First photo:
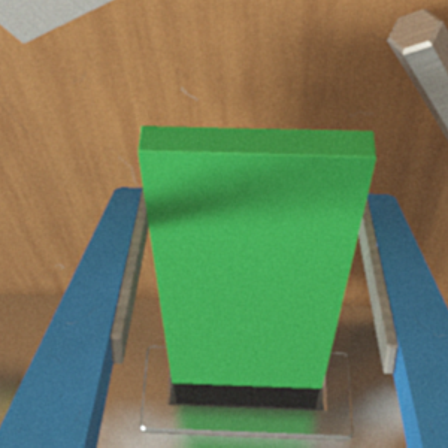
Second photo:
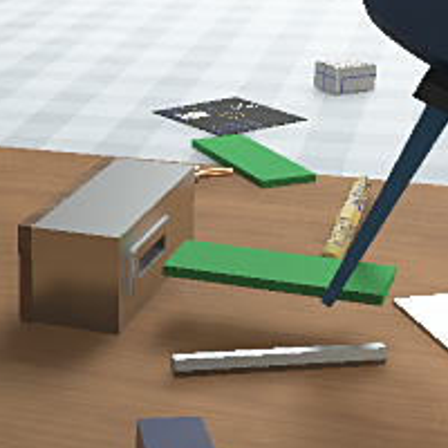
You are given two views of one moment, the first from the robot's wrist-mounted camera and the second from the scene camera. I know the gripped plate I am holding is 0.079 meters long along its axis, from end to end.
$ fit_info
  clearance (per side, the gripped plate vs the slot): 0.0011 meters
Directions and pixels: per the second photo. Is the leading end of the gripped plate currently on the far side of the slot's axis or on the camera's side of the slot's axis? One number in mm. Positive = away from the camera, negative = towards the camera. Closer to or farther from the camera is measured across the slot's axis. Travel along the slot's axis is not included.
0.0

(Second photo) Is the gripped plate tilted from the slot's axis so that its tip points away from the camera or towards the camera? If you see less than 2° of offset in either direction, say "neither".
neither

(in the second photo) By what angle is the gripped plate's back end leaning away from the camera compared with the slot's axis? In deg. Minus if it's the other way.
0
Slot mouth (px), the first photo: (246, 389)
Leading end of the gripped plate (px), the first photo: (246, 375)
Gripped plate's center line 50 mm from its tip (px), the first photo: (251, 252)
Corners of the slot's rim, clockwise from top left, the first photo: (171, 371), (322, 377), (324, 408), (169, 402)
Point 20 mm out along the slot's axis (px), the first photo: (248, 351)
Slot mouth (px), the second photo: (152, 254)
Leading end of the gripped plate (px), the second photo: (174, 257)
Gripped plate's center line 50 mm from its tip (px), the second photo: (308, 275)
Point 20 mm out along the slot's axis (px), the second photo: (204, 261)
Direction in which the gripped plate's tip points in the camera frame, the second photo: [-0.91, -0.12, 0.39]
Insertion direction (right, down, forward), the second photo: [-0.91, -0.12, 0.39]
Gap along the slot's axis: 8.4 mm
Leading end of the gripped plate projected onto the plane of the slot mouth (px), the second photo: (152, 254)
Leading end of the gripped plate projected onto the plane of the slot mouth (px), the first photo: (246, 390)
